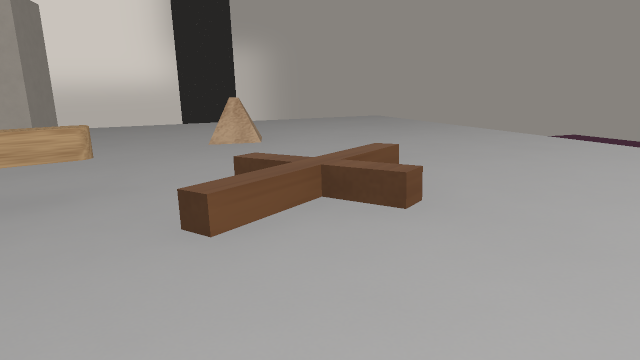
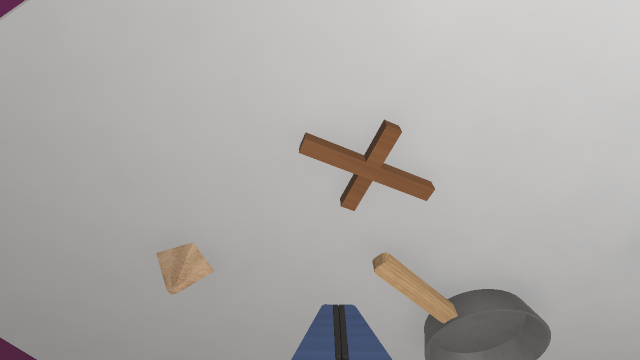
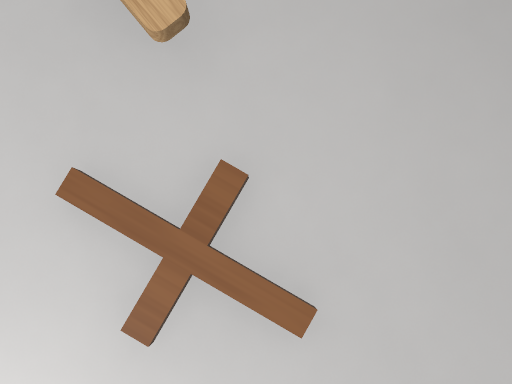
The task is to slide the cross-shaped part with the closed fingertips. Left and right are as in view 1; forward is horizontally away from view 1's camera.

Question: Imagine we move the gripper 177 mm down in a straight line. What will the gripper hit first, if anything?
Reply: Nothing
